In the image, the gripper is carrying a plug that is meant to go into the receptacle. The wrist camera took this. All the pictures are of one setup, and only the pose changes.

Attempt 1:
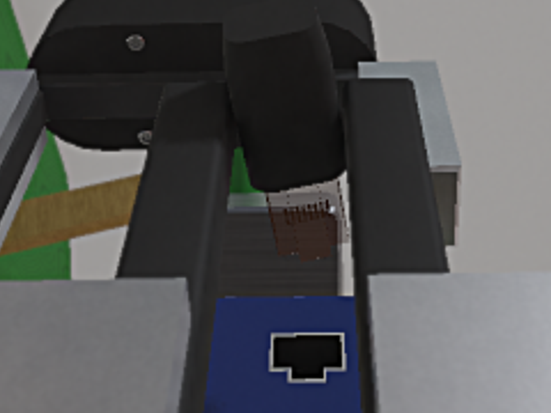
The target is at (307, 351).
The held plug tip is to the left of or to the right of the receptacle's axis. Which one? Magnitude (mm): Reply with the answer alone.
Right, 1.4 mm
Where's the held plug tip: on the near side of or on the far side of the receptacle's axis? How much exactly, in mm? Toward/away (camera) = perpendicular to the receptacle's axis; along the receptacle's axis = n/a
Far side, 1.3 mm

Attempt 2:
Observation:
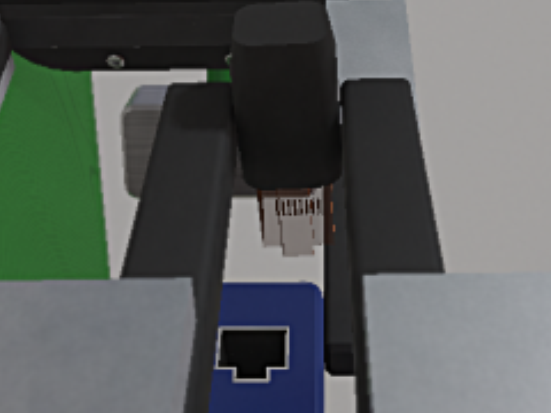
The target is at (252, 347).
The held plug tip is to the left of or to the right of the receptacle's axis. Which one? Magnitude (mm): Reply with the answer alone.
Right, 9.8 mm
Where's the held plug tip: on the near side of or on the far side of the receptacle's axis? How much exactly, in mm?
Far side, 4.3 mm

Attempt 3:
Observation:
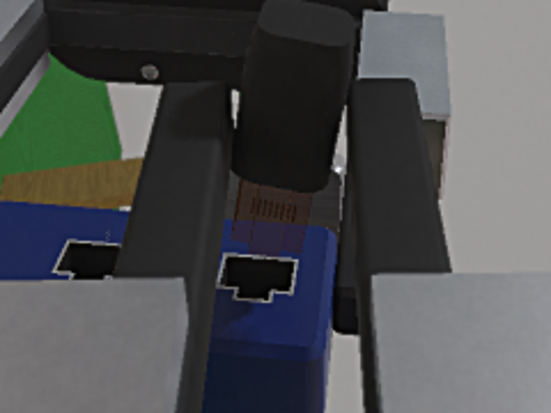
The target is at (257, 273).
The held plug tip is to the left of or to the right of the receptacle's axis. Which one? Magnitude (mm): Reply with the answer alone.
Right, 1.9 mm
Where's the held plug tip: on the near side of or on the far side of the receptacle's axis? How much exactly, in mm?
Near side, 0.4 mm
